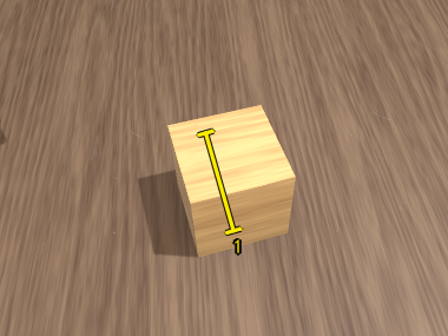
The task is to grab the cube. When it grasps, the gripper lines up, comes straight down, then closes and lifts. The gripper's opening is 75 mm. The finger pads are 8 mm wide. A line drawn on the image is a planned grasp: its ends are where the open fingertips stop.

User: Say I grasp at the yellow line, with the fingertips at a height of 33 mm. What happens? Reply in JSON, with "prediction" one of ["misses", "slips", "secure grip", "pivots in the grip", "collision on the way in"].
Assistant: {"prediction": "secure grip"}
